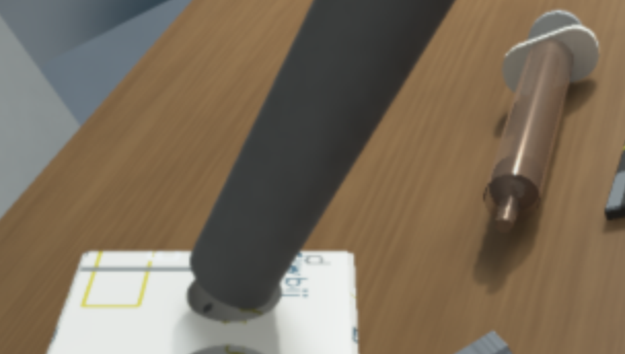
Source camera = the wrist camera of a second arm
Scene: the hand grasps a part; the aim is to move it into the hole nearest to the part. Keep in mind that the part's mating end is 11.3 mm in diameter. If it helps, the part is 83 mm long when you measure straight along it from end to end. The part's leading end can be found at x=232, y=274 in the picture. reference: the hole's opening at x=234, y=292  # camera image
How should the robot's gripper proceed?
Swing the part's rear end 26° left and 12° farther from the camera, pivoting on its tip. Then push it straight in.
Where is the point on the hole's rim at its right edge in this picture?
x=282, y=289
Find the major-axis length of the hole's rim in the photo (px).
97
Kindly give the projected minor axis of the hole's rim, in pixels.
56
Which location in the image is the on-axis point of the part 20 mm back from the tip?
x=302, y=146
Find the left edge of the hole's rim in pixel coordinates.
x=185, y=296
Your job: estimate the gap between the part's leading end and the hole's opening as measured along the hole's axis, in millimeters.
3
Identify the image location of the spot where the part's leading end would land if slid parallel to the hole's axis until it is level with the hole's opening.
x=234, y=293
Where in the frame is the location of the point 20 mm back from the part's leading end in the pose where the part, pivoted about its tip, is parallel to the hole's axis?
x=217, y=113
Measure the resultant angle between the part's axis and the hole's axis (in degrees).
28
